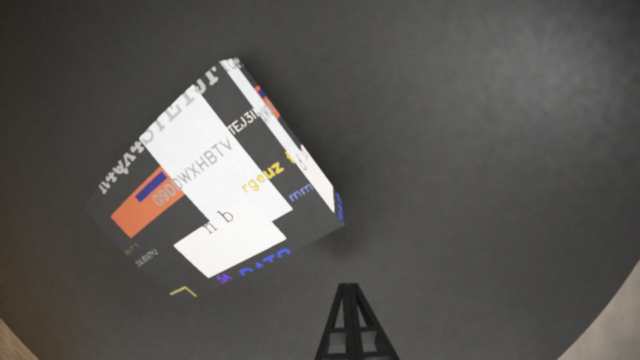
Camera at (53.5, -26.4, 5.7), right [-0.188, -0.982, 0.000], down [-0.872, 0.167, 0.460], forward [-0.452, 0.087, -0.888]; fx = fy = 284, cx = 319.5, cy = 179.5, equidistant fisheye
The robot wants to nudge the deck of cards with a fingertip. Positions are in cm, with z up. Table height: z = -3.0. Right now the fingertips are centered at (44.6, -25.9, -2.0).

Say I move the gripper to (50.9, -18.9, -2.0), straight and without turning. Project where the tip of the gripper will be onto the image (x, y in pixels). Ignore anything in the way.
(128, 179)

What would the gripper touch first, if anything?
The deck of cards

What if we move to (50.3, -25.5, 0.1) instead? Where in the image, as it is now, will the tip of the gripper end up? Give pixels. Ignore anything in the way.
(306, 195)
